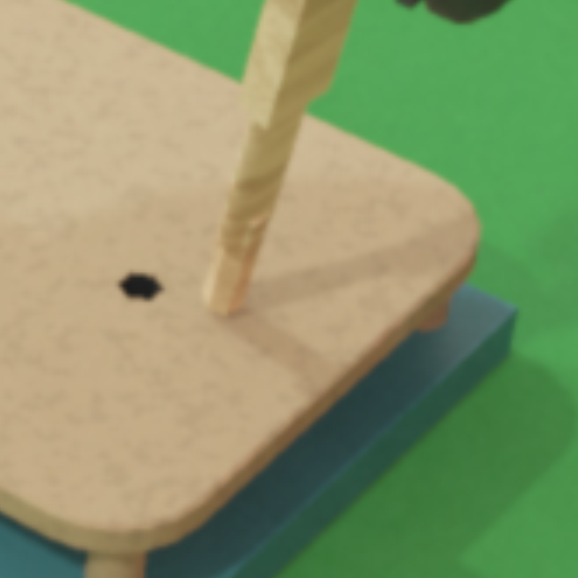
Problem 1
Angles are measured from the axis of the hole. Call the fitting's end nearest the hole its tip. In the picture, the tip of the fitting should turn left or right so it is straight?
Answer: right
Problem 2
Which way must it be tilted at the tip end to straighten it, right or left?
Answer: right
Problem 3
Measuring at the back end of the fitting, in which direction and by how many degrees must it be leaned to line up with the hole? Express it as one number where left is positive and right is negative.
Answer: +5.0°
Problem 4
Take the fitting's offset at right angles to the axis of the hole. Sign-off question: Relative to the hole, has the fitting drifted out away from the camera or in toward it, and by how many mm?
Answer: In toward the camera, 2.2 mm
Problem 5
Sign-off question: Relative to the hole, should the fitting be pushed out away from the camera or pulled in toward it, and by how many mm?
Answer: Out away from the camera, 2.2 mm
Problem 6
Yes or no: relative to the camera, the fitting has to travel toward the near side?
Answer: No
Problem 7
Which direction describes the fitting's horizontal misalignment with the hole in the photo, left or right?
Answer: Right
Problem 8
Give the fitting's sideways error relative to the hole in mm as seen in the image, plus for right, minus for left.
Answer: +7.4 mm
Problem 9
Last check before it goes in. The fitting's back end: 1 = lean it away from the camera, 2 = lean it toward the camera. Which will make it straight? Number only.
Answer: 1
